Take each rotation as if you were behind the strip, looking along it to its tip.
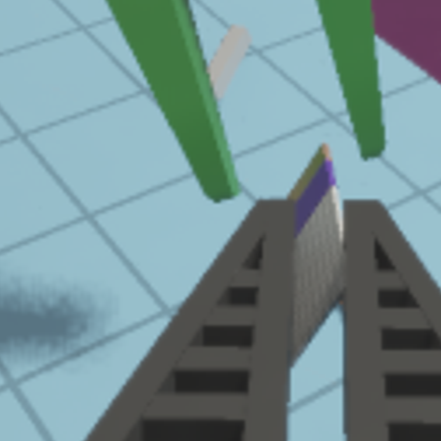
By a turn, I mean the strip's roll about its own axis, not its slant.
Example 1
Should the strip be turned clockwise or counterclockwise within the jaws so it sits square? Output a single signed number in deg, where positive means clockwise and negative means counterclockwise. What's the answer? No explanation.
-30
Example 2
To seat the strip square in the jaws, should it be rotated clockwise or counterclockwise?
Counterclockwise
